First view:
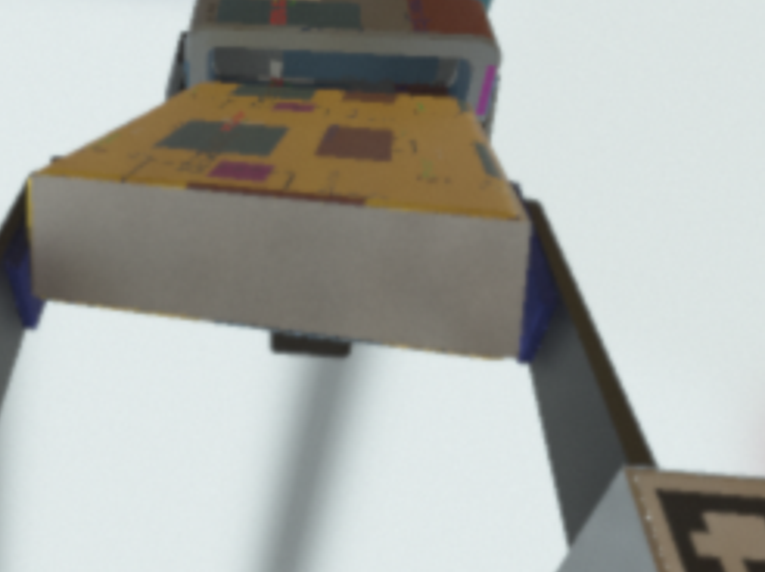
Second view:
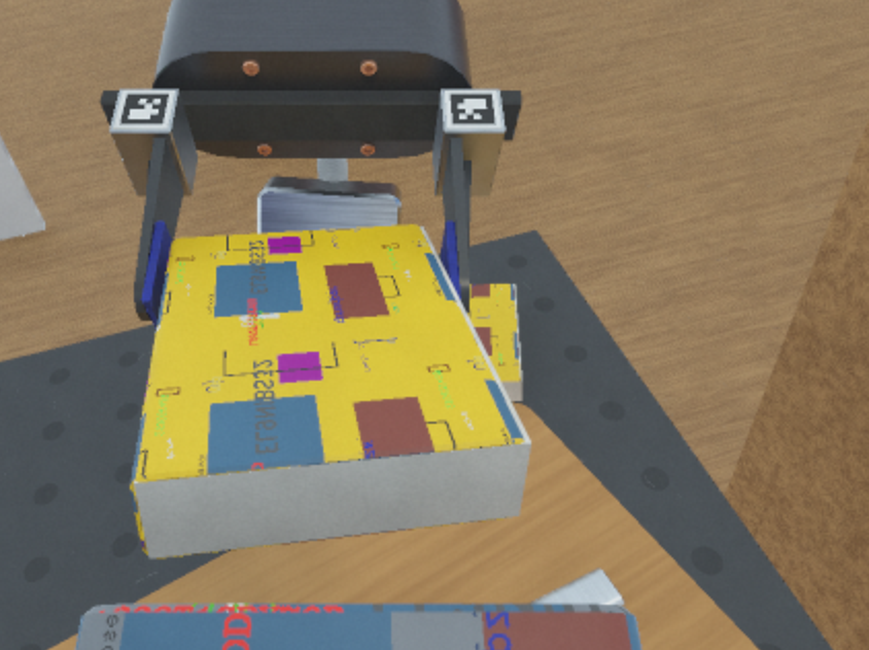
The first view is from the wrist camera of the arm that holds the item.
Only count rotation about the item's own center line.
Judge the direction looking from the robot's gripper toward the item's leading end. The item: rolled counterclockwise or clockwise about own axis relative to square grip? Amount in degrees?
counterclockwise, 1°
